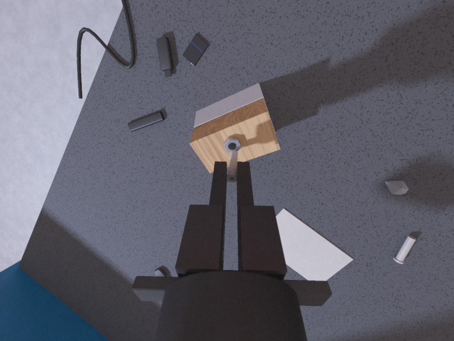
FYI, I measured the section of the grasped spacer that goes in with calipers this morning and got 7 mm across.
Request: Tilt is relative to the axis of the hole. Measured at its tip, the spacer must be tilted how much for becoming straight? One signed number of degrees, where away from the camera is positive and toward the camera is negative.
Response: +3°
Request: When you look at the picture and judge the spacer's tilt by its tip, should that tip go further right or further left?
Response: The tip should go further left.
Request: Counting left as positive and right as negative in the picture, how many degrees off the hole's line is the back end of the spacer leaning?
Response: 3°
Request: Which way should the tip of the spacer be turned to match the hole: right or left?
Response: Left
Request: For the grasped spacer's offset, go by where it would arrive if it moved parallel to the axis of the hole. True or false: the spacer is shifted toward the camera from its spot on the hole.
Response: False
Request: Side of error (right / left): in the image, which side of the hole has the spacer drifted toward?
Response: Right
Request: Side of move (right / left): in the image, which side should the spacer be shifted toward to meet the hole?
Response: Left
